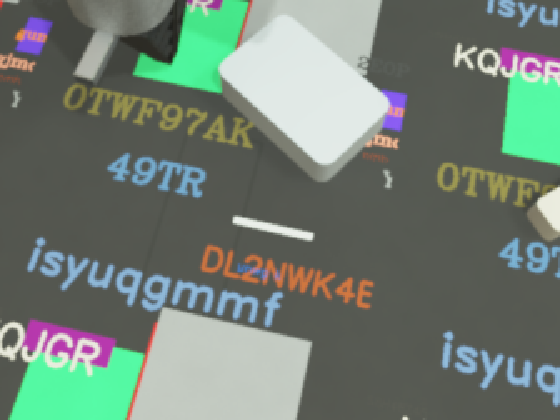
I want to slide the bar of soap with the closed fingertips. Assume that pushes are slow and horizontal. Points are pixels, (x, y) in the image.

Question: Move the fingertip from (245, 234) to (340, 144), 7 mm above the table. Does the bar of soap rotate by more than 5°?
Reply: Yes
